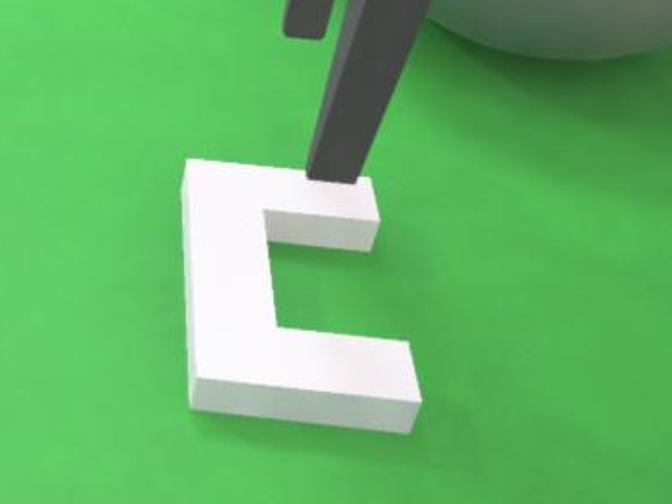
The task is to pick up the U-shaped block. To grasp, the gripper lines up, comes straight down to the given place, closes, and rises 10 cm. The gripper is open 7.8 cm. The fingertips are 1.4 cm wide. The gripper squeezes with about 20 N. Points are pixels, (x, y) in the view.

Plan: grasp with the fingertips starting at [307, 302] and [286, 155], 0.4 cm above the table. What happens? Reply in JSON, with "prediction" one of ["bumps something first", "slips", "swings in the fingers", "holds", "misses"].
{"prediction": "holds"}
